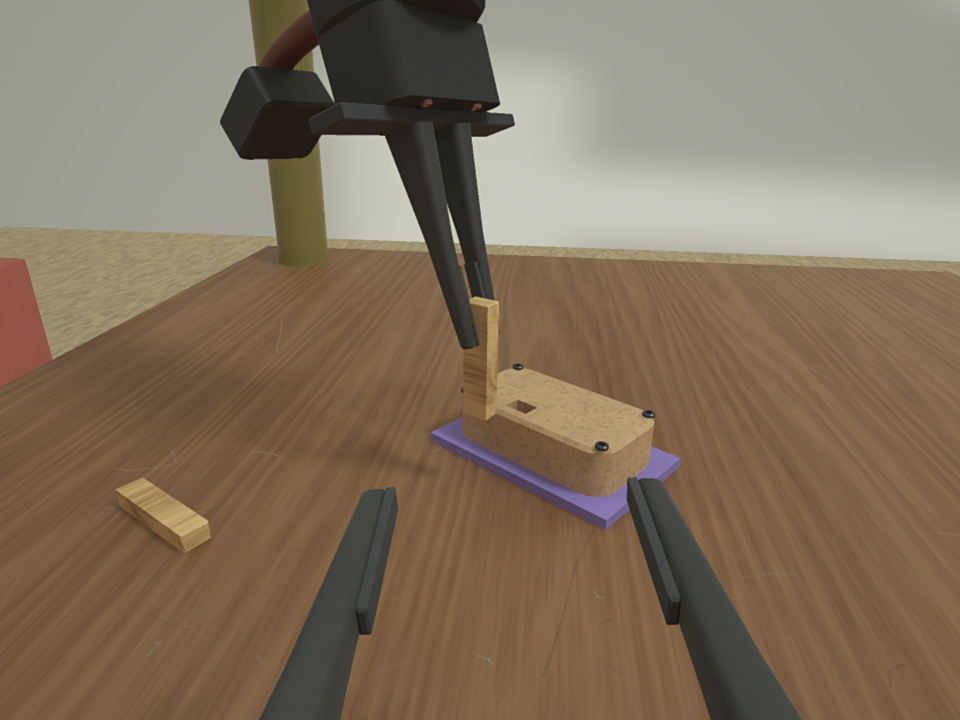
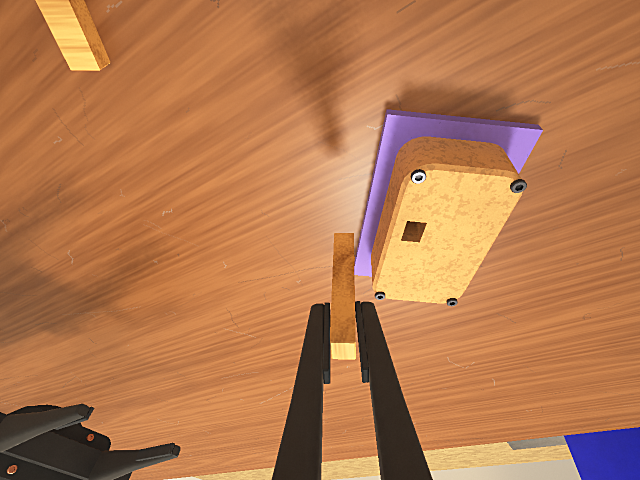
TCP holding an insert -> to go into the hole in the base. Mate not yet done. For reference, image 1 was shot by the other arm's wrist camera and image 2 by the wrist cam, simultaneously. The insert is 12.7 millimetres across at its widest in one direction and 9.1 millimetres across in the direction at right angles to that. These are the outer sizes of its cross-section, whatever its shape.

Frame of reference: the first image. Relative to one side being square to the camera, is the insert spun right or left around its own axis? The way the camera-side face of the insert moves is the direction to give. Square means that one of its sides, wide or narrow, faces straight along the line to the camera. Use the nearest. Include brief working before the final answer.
Across its leading end, its midline runs from (469, 410) to (490, 417)
Square to the camera, that would run from (467, 413) to (492, 414)
So it's rolled about 34° left
Answer: Left
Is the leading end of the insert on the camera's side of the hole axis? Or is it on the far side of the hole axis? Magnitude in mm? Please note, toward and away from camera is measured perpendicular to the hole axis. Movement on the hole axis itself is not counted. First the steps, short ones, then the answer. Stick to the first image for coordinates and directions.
The first image: leading end at (479, 413), hole at (521, 406)
The second image: leading end at (344, 242), hole at (413, 232)
Let g be the gap along the axis, d the offset away from the first image's camera, and s the offset to the right in the first image
s ≈ -20.4 mm
In the first image it looks -4.4 mm out along the axis: 0.89 g + 0.46 d + 0.02 s = -4.4
In the second image it looks -32.2 mm across the axis (right is positive): 0.95 d + 0.31 s = -32.2
Solving: g = 9.6 mm, d = -27.2 mm
Answer: 27.2 mm to the camera's side
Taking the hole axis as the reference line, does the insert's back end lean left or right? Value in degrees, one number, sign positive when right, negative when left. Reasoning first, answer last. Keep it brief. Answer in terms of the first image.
Leading end at (479, 413)
50 mm back along its center line: (481, 313)
If it were straight, that would be at (481, 313)
The difference has a component of 0.0 px right
At about 2.26 px/mm, that's 0.0 / 2.26 = 0.0 mm
Its back end leans asin(0.0 / 50) = 0° that way
Answer: 0
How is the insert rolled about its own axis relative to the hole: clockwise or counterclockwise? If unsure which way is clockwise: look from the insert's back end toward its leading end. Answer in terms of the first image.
Counterclockwise
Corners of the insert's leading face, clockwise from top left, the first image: (464, 413), (474, 407), (495, 413), (485, 420)
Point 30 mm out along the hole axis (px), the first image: (523, 352)
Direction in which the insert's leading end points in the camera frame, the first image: [-0.01, 0.92, 0.39]
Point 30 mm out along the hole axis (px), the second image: (422, 279)
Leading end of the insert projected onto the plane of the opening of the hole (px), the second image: (344, 228)
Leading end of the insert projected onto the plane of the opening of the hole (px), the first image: (479, 431)
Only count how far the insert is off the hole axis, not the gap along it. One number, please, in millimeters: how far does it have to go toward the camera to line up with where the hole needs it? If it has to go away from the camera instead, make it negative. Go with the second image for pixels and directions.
-6.6 mm
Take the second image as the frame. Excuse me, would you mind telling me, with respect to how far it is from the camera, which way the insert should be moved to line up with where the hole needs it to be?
Farther from the camera
